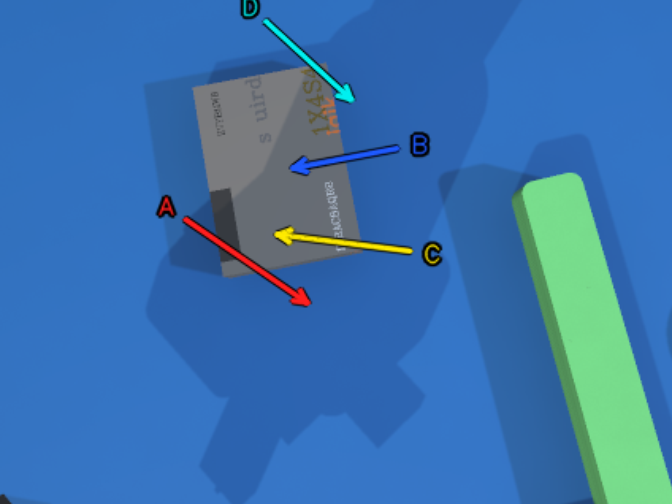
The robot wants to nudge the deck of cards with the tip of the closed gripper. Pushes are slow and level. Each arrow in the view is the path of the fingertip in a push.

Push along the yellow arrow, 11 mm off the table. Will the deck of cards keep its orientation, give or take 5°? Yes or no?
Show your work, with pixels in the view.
The push goes from (410, 251) to (277, 234).
In the view, it goes mostly left.
The center of mass is at (278, 170).
The push's line passes below the center of mass.
Pushing left, below the center of mass, turns it clockwise.
Answer: No
